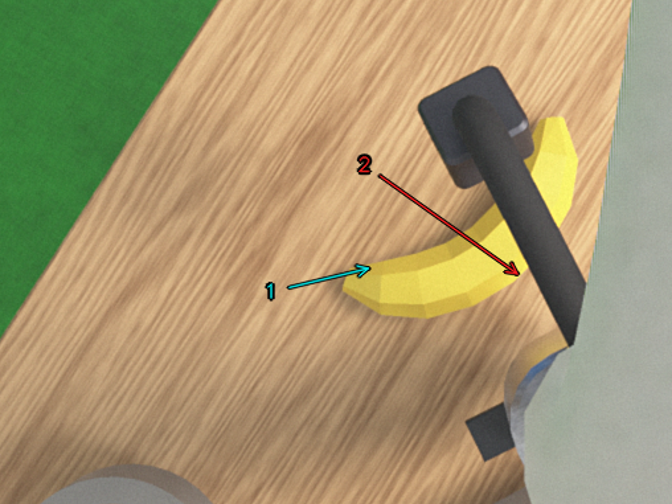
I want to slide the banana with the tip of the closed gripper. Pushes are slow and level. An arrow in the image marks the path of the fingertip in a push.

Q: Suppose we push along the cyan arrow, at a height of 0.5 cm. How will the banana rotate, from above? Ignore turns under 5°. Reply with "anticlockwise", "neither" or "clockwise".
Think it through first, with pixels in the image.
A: The push goes from [288, 287] to [368, 268].
In the image, it goes mostly right.
The center of mass is at [482, 241].
The push's line passes through the center of mass.
Pushing right, through the center of mass, slides it with almost no turn.
Answer: neither
